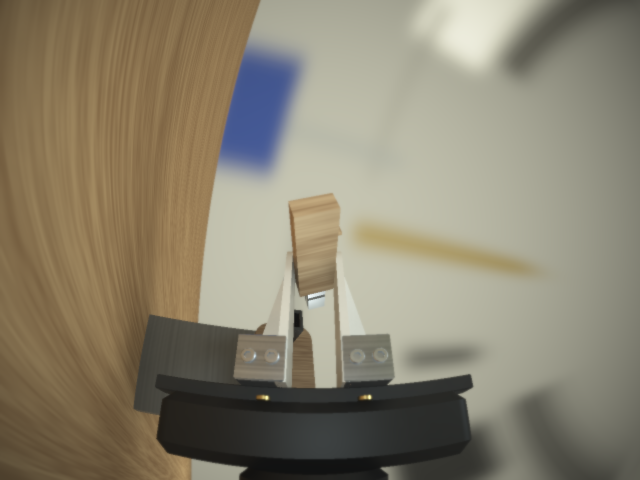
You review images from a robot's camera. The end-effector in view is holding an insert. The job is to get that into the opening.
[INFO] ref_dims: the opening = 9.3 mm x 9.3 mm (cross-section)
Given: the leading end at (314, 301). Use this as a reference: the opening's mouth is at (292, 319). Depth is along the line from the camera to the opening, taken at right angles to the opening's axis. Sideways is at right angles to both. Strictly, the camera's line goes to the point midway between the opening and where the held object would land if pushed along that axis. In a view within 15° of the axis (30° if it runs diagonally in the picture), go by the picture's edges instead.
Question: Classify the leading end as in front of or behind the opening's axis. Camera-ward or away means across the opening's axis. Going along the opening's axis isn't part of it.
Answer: behind

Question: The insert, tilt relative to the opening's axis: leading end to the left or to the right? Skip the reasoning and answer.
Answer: right

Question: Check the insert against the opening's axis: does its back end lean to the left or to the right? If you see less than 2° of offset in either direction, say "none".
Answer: left

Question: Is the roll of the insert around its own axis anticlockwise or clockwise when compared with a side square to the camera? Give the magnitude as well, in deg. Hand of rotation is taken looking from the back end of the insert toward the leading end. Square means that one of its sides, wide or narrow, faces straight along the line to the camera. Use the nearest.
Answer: anticlockwise, 16°

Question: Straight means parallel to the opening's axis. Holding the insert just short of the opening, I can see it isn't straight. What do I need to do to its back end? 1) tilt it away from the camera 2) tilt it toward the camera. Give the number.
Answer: 1

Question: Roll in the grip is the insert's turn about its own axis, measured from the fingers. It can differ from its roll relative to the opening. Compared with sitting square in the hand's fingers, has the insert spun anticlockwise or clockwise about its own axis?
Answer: anticlockwise

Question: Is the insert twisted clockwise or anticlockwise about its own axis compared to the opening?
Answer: anticlockwise

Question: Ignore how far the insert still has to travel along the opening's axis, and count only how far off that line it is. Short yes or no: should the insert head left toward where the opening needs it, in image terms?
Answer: Yes

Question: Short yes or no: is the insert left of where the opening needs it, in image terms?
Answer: No

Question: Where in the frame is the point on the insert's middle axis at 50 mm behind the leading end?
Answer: (314, 241)

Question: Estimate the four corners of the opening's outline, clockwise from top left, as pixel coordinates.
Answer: (284, 311), (299, 313), (299, 326), (284, 325)

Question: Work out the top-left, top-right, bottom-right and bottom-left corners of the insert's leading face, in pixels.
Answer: (304, 296), (319, 293), (323, 306), (308, 309)

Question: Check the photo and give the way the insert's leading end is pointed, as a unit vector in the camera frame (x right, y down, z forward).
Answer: [0.01, 0.67, 0.75]

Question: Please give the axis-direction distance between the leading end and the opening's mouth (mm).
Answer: 24.6 mm

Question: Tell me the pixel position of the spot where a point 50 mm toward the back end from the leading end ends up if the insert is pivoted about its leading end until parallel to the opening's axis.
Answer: (355, 244)

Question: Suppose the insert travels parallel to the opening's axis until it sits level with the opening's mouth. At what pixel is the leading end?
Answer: (300, 320)
